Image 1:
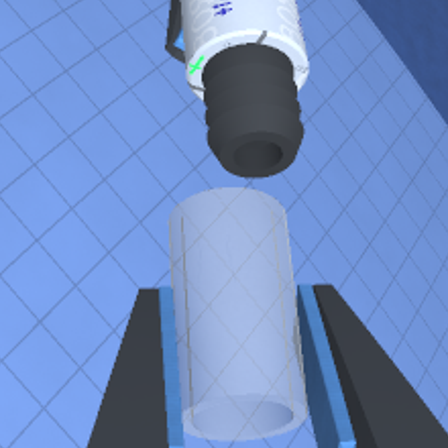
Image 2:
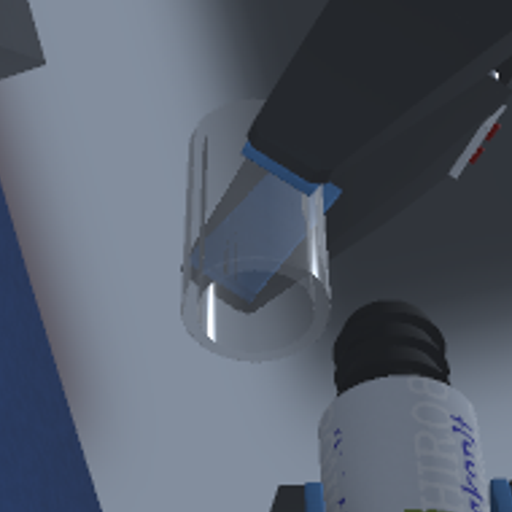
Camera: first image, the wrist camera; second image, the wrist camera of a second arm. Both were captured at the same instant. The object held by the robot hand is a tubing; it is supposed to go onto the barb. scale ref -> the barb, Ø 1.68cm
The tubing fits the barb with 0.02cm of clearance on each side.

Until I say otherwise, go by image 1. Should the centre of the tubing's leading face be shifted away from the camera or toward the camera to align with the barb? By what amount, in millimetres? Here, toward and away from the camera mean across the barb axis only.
Toward, 18.8 mm
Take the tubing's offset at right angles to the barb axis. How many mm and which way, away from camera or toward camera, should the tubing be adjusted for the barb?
18.8 mm toward the camera.
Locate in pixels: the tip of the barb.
(257, 155)
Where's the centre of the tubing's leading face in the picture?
(227, 219)
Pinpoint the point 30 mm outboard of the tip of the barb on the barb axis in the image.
(275, 313)
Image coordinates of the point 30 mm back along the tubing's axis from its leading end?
(238, 367)
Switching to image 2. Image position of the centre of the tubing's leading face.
(255, 312)
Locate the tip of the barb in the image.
(387, 330)
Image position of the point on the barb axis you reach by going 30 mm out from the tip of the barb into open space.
(372, 203)
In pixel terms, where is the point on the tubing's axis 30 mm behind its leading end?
(254, 185)
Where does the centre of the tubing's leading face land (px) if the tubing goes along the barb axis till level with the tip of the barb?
(255, 313)
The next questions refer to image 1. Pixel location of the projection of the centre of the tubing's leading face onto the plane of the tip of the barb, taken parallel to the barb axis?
(227, 219)
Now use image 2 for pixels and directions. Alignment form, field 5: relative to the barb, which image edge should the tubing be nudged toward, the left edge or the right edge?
Right edge
